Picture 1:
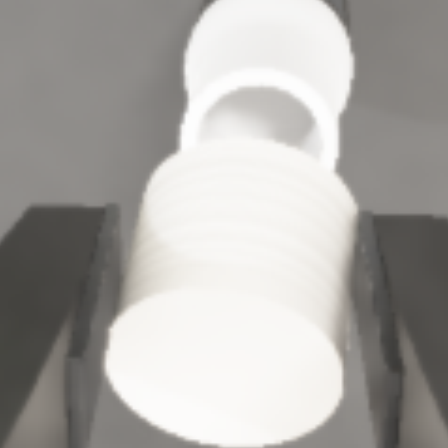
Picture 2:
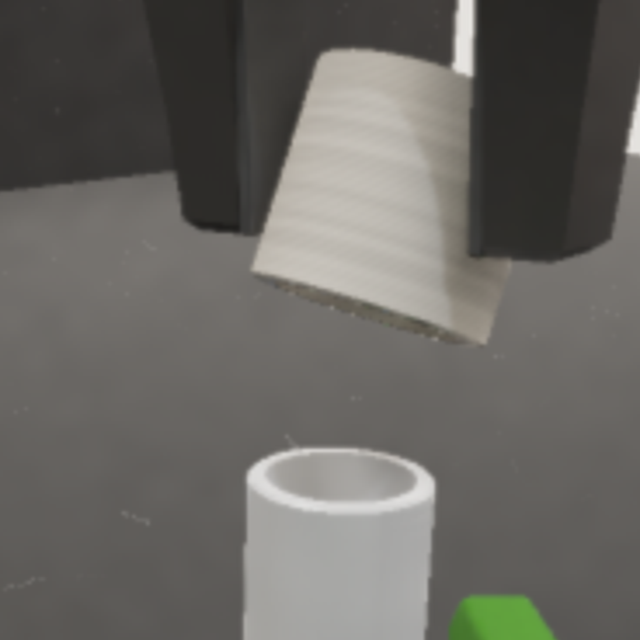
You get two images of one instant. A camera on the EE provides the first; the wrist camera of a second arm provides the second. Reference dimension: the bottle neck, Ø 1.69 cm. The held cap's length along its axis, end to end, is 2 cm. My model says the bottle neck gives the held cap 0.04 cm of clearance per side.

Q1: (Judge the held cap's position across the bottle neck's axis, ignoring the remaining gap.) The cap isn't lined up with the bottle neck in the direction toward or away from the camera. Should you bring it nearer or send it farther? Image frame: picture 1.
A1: Nearer
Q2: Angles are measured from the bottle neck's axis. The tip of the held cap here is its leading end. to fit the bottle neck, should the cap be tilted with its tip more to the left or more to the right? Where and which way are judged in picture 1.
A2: left
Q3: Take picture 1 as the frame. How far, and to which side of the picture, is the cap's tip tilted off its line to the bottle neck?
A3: 2° to the right
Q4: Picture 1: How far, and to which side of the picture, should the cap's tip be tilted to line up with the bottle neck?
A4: 2° to the left
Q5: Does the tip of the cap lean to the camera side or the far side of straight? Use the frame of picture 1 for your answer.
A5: It leans to the camera side, by 21°.
